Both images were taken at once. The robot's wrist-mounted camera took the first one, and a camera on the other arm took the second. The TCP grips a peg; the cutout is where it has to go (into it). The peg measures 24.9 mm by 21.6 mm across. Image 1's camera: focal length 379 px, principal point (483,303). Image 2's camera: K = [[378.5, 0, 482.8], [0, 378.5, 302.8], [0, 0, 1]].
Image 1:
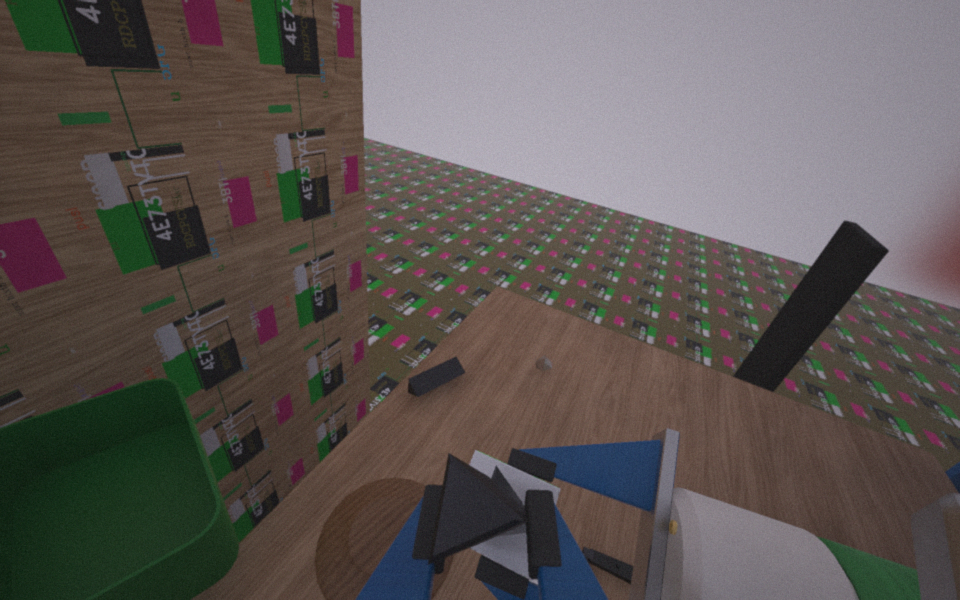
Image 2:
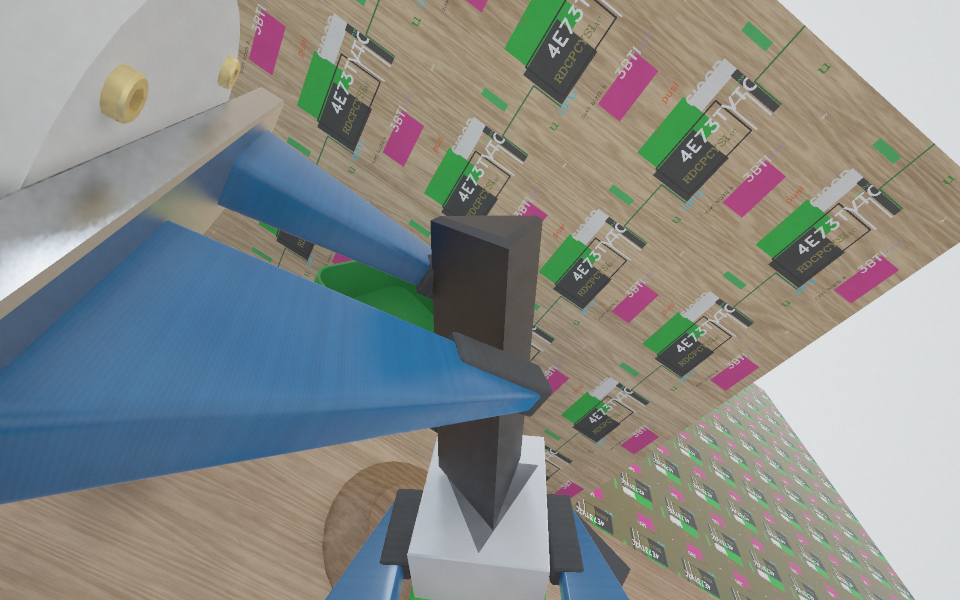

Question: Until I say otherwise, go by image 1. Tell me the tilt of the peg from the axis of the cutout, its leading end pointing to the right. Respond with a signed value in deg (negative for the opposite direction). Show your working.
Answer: Leading end at (501,512)
50 mm back along its center line: (482,511)
If it were straight, that would be at (497,519)
The difference has a component of 15.7 px to the left
At about 3.36 px/mm, that's 15.7 / 3.36 = 4.7 mm
Its back end leans asin(4.7 / 50) = 5° that way, so its leading end points to the right
So: +5

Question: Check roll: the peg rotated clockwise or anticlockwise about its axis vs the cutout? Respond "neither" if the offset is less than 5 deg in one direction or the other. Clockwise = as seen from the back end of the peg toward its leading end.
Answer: Anticlockwise

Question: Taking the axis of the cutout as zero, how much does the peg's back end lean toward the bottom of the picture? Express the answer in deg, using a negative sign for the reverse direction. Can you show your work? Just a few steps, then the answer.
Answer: Leading end at (501,512)
50 mm back along its center line: (482,511)
If it were straight, that would be at (497,519)
The difference has a component of 8.1 px toward the top of the picture
At about 3.85 px/mm, that's 8.1 / 3.85 = 2.1 mm
Its back end leans asin(2.1 / 50) = 2° that way, so its leading end points toward the bottom of the picture
So: -2
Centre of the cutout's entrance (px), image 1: (501,510)
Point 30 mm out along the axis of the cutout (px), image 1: (500,514)
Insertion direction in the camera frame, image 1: [0.06, 0.45, 0.89]
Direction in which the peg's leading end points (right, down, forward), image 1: [0.16, 0.48, 0.86]
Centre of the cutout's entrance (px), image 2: (485,486)
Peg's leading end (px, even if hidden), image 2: (483,484)
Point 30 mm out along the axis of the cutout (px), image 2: (487,412)
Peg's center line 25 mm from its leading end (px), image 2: (486,416)
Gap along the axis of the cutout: 1.0 mm
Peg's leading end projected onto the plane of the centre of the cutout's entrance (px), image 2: (483,486)
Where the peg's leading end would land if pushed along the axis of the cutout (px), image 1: (501,512)
